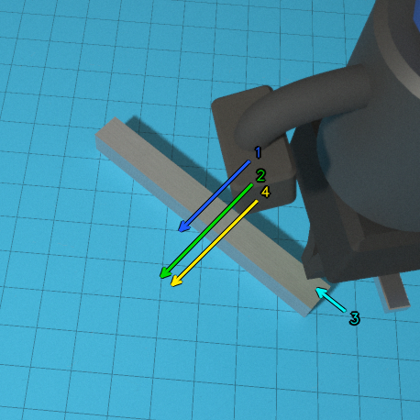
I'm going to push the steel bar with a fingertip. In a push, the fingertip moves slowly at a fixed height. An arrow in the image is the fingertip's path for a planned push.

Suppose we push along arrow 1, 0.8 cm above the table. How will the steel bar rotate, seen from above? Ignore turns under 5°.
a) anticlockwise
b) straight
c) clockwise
a
